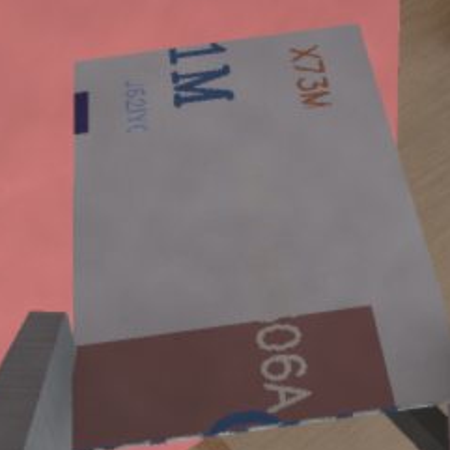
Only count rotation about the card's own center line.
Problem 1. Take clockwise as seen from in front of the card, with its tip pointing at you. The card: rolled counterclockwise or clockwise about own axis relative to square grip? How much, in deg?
Clockwise, 5°
